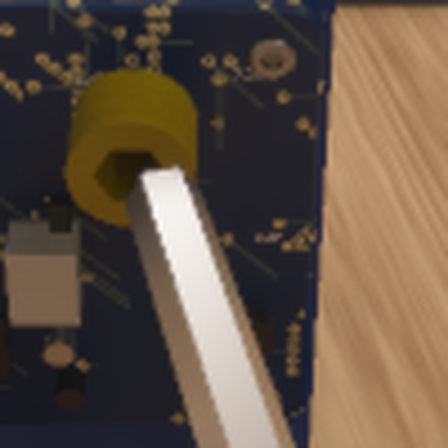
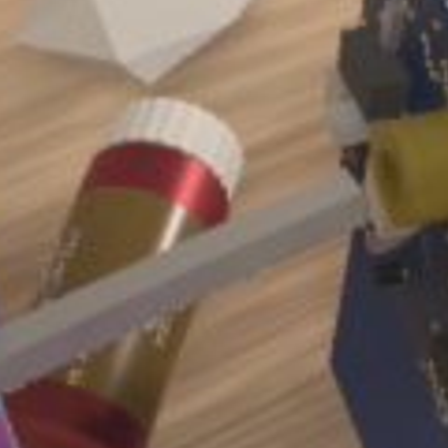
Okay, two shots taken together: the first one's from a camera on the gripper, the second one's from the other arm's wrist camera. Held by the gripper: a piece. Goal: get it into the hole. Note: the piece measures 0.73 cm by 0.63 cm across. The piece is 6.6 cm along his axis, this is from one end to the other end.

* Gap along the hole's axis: 5.9 mm
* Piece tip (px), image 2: [355, 197]
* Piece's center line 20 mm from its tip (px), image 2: [200, 267]
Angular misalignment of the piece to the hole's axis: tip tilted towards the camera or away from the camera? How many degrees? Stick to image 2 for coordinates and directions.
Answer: 8° away
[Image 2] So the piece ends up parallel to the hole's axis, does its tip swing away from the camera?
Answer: No
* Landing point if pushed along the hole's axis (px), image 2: [402, 186]
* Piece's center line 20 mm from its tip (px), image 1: [207, 330]
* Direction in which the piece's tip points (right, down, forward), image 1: [-0.29, -0.55, 0.78]
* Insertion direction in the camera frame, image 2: [0.96, -0.26, 0.10]
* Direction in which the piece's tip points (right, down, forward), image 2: [0.87, -0.44, 0.20]
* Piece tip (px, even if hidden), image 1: [161, 195]
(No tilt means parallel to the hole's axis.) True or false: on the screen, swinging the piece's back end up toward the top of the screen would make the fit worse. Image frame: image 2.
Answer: False
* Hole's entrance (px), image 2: [390, 176]
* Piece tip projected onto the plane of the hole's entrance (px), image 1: [163, 158]
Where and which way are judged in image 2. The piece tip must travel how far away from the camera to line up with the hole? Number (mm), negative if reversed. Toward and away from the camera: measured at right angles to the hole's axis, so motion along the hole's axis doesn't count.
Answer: 3.6
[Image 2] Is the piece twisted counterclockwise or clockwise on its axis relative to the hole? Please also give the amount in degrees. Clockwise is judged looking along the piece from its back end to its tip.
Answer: 3° counterclockwise
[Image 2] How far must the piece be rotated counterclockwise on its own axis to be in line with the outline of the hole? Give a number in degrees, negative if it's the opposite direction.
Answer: -3
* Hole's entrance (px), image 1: [130, 176]
